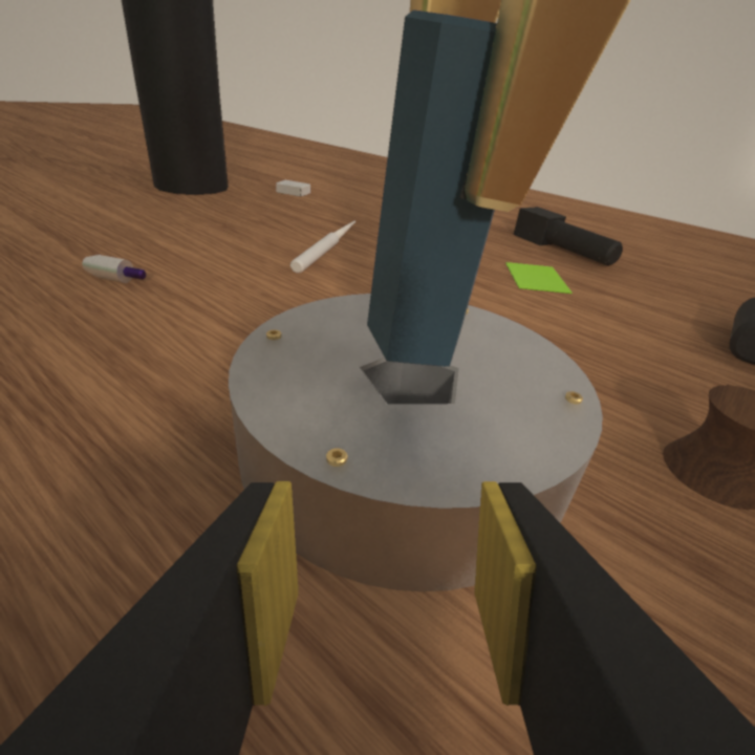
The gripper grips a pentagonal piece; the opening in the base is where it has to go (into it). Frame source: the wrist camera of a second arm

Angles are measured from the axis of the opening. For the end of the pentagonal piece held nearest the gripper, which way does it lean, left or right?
right
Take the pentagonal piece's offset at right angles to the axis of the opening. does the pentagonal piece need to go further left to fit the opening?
no
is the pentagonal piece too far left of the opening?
yes
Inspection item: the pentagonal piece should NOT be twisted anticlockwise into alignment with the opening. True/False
False
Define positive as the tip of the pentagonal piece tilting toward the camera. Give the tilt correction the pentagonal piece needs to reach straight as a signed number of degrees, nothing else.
5
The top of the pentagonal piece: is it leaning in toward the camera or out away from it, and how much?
In toward the camera, 5 degrees
